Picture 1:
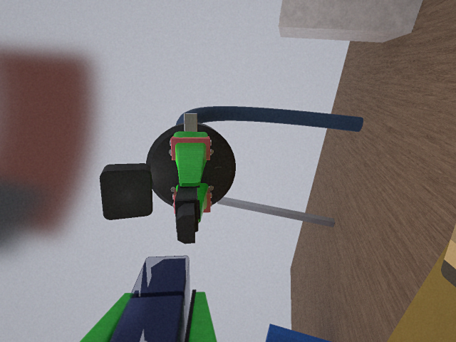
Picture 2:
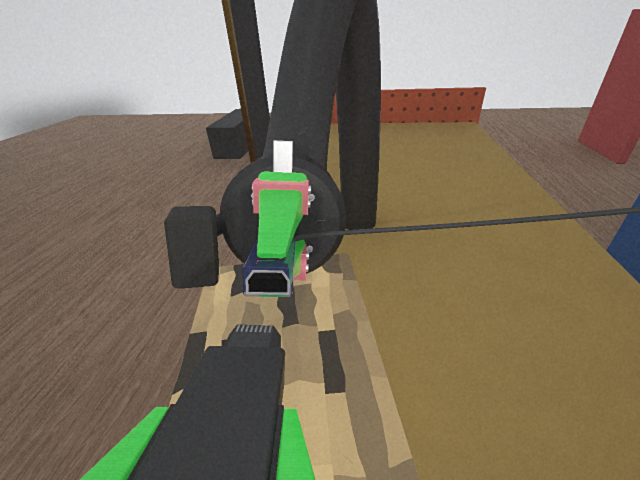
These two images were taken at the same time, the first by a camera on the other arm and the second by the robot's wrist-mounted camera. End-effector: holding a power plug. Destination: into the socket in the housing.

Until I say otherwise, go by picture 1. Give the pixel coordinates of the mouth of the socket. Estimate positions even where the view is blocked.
[169, 283]
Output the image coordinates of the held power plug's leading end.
[185, 229]
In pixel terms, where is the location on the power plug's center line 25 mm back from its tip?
[187, 206]
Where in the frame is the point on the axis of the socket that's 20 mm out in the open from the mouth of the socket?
[177, 245]
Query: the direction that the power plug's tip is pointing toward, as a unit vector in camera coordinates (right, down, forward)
[0.14, 0.24, -0.96]
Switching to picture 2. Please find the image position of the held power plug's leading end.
[255, 337]
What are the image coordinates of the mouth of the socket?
[267, 282]
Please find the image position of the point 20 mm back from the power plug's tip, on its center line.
[239, 386]
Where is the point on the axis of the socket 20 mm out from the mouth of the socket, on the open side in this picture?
[260, 308]
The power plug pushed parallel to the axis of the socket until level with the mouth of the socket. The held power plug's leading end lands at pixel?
[268, 286]
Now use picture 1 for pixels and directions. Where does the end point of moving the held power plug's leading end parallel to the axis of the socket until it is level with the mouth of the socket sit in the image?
[175, 283]
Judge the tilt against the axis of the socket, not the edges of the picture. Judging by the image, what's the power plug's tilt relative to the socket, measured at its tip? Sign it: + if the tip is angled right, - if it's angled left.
3°
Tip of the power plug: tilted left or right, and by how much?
Right by 3°
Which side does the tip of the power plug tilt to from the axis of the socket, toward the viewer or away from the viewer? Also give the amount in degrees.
0°
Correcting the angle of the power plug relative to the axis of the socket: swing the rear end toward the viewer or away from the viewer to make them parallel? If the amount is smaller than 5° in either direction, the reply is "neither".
neither
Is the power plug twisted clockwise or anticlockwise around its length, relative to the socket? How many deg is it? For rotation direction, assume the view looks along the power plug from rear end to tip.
1° clockwise
